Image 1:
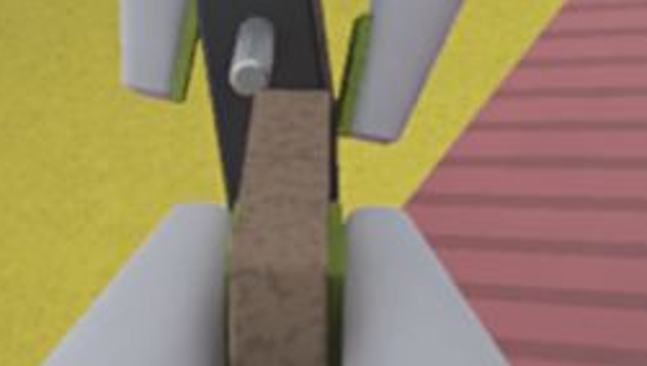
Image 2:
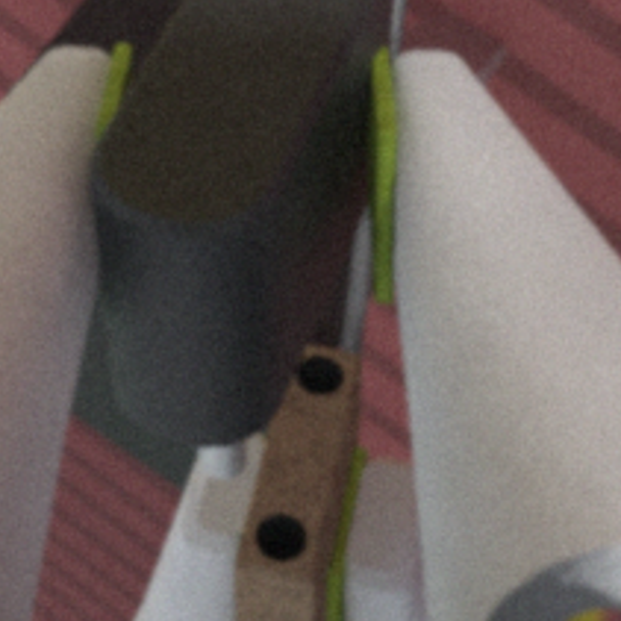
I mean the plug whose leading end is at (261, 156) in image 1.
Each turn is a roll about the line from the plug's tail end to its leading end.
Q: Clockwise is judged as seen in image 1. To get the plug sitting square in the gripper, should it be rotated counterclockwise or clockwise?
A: clockwise
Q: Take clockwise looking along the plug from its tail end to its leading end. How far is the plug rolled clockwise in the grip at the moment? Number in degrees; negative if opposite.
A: 19.3
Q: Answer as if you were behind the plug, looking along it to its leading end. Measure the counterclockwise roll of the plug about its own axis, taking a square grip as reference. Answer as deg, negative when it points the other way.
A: -19.3
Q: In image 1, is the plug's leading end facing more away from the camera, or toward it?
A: toward
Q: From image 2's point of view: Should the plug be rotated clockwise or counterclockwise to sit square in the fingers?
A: counterclockwise
